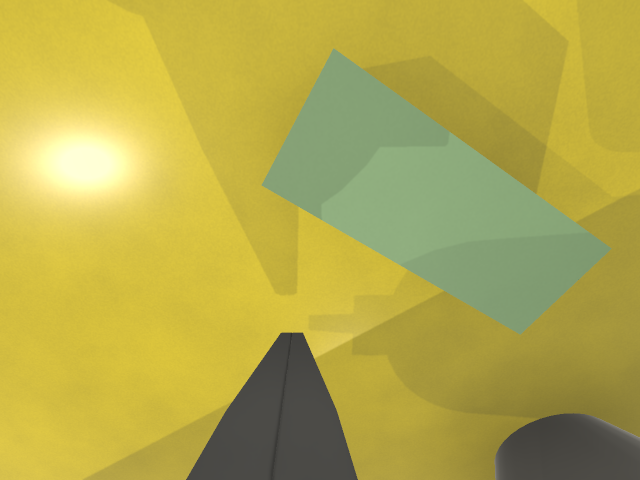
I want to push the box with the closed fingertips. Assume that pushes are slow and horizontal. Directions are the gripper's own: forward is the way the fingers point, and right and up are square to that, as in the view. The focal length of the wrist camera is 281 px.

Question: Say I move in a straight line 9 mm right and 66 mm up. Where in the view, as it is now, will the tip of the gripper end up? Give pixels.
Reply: (315, 134)

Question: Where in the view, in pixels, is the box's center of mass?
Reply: (423, 203)

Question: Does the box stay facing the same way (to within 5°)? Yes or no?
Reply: No
